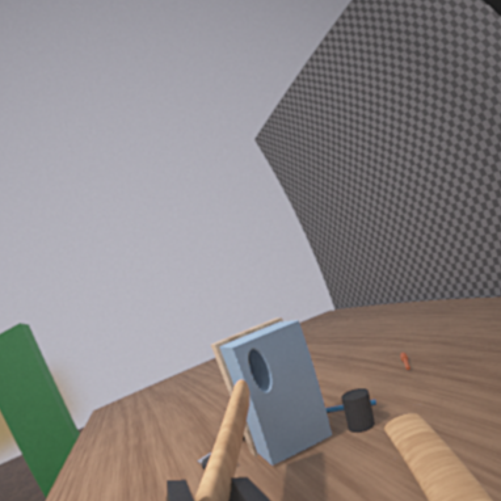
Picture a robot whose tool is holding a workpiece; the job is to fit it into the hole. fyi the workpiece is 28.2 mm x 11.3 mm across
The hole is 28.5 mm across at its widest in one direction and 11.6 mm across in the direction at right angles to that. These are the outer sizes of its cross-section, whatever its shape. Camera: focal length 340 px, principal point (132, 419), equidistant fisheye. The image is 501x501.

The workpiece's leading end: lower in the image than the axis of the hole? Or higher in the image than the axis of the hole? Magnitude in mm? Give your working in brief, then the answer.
Tip at (240, 400), hole at (260, 370)
Gap along the axis ≈ 7.4 mm
Pushed straight in, it lands at (237, 398)
Its miss has a component of 34.6 px down in the image
Scale that way ≈ 1.59 px/mm
Offset = 34.6 / 1.59 = 21.8 mm
Final answer: 21.8 mm lower
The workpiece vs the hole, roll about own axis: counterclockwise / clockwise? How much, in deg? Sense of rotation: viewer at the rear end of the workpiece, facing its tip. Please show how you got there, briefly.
Across its tip, its midline runs from (233, 400) to (248, 401)
Matched to the hole, that would run from (233, 402) to (248, 398)
So it's rolled about 23° clockwise
Final answer: 23° clockwise
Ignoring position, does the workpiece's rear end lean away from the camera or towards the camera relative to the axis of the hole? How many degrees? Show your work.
Tip at (240, 400)
50 mm back along its center line: (229, 441)
If it were straight, that would be at (273, 418)
The difference has a component of 28.3 px towards the camera
At about 1.91 px/mm, that's 28.3 / 1.91 = 14.8 mm
Its rear end leans asin(14.8 / 50) = 17° that way, so its tip points away from the camera
Final answer: 17° towards
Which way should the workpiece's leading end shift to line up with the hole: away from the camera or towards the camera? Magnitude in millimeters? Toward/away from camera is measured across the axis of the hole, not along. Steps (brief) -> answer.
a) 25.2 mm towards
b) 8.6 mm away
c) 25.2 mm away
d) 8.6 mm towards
Tip at (240, 400), hole at (260, 370)
Gap along the axis ≈ 7.4 mm
Pushed straight in, it lands at (237, 398)
Its miss has a component of 12.6 px towards the camera
Scale that way ≈ 1.47 px/mm
Offset = 12.6 / 1.47 = 8.6 mm
Final answer: b
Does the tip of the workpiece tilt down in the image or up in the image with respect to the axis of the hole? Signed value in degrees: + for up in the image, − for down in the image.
21
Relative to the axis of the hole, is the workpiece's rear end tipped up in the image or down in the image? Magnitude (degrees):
21° down
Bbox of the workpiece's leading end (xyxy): [233, 380, 248, 419]
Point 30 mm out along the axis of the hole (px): (280, 375)
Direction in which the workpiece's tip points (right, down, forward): [0.38, -0.44, 0.81]
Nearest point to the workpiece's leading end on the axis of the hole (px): (264, 371)
